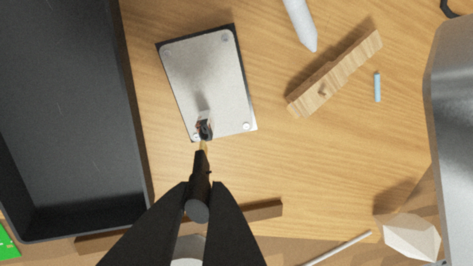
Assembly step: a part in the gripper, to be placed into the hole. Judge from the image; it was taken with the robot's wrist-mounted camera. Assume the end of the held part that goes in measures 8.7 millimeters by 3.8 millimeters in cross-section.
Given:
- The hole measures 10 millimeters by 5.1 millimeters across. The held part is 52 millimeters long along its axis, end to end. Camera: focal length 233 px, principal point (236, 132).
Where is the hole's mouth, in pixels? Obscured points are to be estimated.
(203, 133)
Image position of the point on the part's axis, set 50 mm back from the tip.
(198, 207)
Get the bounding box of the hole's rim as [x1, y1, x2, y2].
[198, 127, 208, 139]
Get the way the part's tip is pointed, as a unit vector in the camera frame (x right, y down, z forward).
[-0.06, -0.57, 0.82]
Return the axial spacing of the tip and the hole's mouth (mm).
8.6 mm
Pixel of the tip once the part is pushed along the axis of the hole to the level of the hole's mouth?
(205, 138)
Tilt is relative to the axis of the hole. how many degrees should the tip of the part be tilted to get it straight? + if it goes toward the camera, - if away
-6°
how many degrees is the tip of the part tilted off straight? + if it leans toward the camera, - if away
+6°
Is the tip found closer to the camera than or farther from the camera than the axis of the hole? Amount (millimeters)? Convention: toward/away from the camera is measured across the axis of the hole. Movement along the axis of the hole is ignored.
Farther, 3.7 mm
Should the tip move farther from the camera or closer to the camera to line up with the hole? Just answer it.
Closer
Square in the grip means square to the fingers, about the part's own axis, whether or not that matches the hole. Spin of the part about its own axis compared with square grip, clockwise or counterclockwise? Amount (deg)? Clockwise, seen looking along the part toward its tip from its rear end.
Counterclockwise, 12°
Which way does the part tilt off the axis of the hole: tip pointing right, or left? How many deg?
Left, 5°
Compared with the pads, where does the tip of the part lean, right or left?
Left
